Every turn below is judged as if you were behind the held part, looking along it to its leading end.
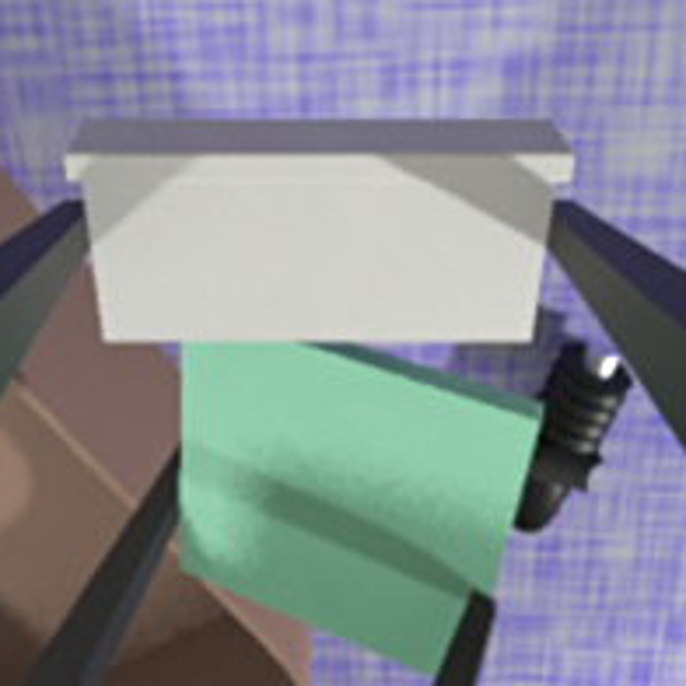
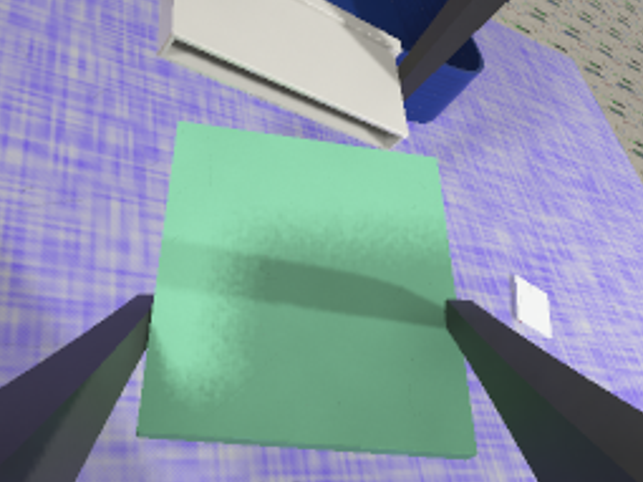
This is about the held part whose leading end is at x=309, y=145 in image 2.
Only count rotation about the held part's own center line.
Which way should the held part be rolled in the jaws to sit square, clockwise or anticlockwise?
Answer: anticlockwise
